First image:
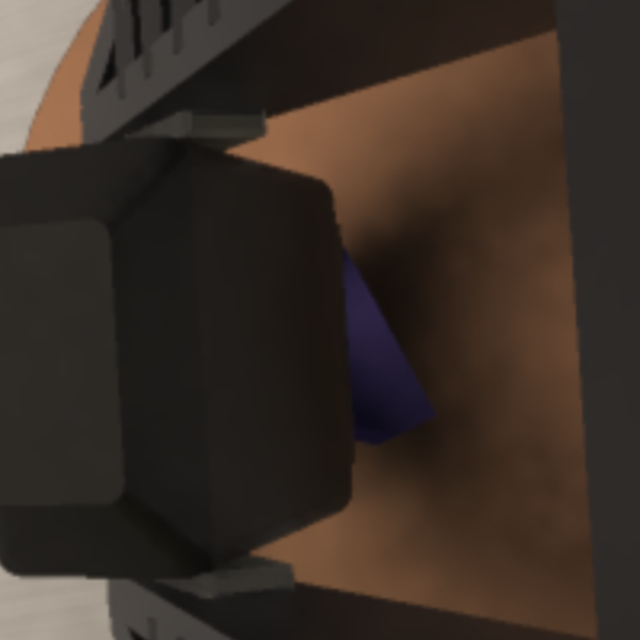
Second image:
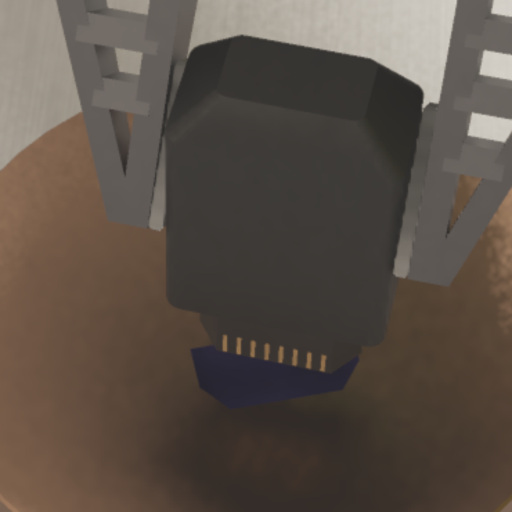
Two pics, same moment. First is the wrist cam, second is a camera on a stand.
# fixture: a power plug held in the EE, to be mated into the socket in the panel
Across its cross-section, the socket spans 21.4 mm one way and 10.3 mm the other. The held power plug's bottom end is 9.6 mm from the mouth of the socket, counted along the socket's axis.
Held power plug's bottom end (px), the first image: (294, 346)
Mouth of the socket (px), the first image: (333, 339)
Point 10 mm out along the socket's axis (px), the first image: (302, 341)
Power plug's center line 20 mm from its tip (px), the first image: (217, 351)
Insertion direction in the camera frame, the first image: [0.44, 0.00, 0.90]
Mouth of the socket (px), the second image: (278, 367)
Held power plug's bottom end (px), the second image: (281, 331)
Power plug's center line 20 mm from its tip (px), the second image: (287, 237)
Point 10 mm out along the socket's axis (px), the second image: (280, 323)
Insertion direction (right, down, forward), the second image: [0.01, 0.59, 0.80]
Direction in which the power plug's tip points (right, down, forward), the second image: [0.00, 0.60, 0.80]
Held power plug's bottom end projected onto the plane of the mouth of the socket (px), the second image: (279, 373)
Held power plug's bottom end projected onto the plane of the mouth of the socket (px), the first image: (325, 344)
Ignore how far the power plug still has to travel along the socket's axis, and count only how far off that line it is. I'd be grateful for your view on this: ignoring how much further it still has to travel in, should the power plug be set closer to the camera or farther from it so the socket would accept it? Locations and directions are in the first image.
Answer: closer
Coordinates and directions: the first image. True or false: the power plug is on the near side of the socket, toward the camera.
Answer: False
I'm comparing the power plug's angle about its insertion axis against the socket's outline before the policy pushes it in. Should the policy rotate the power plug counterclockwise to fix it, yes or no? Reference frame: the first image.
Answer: Yes.
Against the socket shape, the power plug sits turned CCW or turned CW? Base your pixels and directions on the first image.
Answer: CW
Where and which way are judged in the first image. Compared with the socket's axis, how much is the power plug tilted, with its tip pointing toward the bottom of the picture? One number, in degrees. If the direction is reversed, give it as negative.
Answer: -0.2
